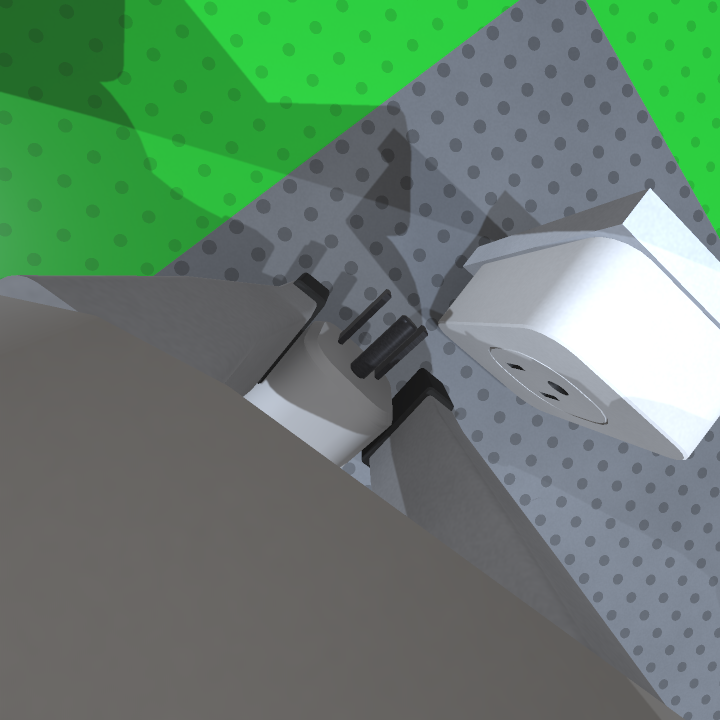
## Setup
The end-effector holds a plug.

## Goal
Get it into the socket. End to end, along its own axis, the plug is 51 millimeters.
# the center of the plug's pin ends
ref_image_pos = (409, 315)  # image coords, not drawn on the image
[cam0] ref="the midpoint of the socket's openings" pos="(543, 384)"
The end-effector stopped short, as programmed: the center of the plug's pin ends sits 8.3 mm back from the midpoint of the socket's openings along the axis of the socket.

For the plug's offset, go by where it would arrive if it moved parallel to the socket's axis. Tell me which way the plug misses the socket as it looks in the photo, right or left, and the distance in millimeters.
Left, 35 millimeters

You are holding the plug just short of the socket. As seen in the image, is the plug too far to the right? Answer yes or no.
No

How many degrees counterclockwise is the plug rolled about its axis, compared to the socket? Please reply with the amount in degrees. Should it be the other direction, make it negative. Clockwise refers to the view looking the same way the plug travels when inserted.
0

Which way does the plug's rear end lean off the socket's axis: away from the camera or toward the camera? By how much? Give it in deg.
14° away

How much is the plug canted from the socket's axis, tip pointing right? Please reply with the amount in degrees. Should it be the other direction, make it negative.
11

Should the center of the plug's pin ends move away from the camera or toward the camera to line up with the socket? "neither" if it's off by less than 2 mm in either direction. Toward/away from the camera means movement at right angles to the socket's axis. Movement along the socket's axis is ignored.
away

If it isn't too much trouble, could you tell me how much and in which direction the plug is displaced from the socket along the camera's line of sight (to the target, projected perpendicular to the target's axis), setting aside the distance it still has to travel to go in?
14 mm toward the camera
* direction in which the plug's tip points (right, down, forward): [0.71, -0.66, -0.24]
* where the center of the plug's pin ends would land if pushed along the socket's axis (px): (431, 287)
